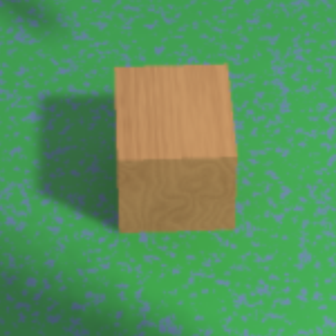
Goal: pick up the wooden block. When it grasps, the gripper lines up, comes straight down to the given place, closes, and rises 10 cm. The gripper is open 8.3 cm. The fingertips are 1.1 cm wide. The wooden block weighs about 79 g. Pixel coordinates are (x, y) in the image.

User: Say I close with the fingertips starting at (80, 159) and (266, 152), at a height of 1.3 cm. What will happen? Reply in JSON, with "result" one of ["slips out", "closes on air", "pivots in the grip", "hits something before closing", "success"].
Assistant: {"result": "success"}
